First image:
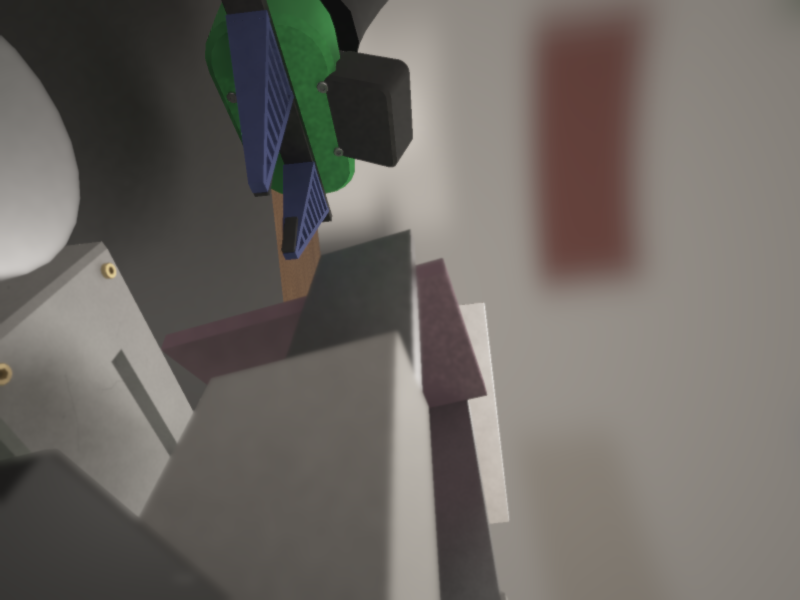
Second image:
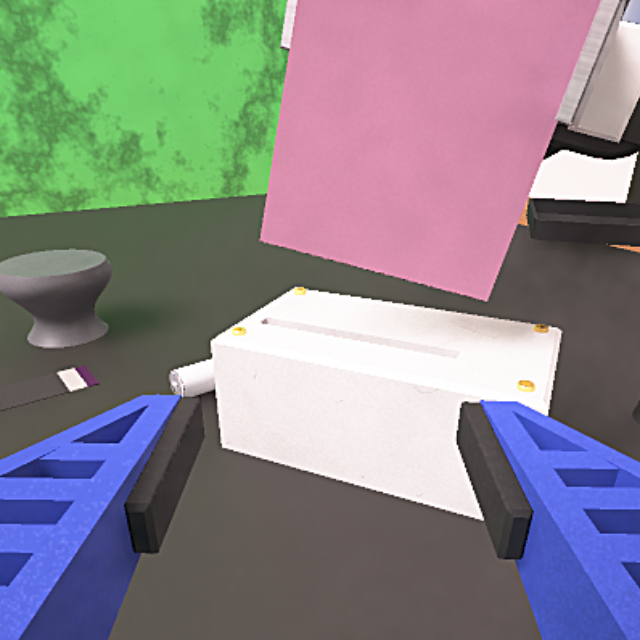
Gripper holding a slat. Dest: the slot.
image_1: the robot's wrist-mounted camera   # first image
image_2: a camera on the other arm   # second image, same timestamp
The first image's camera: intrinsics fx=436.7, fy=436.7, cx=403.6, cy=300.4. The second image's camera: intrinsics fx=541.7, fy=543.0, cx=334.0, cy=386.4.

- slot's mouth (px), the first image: (162, 431)
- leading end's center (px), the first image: (232, 396)
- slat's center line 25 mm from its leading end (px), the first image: (314, 376)
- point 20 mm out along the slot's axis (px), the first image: (233, 424)
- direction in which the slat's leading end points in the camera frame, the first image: [-0.95, 0.25, 0.17]
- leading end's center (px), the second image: (373, 268)
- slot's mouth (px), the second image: (354, 336)
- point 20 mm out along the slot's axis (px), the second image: (356, 262)
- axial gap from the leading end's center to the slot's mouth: 20 mm
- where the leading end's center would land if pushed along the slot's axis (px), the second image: (370, 346)
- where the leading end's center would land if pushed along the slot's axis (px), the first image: (160, 404)

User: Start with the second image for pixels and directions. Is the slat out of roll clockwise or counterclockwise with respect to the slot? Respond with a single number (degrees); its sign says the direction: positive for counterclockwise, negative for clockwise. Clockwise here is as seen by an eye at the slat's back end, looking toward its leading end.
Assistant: 15.8

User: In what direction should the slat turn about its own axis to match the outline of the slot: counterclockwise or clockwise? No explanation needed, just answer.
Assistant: clockwise

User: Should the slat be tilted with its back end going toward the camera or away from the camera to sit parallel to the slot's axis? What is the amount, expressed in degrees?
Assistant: 1.4° away

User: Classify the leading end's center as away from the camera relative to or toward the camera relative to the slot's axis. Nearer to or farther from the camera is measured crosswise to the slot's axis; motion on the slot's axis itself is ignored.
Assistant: toward

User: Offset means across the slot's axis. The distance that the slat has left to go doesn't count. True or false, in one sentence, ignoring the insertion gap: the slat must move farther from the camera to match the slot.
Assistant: True, it must move farther from the camera.

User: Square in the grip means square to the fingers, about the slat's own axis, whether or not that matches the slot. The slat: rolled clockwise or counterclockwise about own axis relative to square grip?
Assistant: counterclockwise

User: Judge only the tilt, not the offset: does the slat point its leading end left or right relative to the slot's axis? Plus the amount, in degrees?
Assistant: 12.2° left

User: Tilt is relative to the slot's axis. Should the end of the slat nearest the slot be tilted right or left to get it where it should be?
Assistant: right
